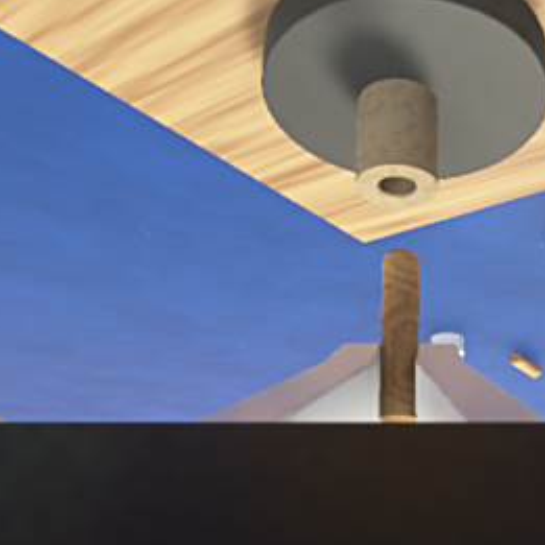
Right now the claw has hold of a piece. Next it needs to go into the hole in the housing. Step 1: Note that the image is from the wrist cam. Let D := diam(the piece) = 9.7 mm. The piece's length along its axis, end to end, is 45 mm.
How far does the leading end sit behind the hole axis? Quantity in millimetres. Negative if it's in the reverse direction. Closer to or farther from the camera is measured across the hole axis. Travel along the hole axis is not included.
-3.6
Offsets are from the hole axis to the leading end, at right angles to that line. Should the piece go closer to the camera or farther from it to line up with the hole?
Farther
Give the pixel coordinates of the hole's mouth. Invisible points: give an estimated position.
[397, 187]
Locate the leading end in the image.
[401, 254]
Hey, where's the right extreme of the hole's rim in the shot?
[416, 188]
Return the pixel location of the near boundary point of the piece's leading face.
[401, 248]
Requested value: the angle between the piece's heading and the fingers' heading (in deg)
60°
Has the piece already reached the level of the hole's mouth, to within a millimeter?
No
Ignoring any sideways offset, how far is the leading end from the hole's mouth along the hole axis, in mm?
21.3 mm
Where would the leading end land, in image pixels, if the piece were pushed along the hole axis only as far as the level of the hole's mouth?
[402, 180]
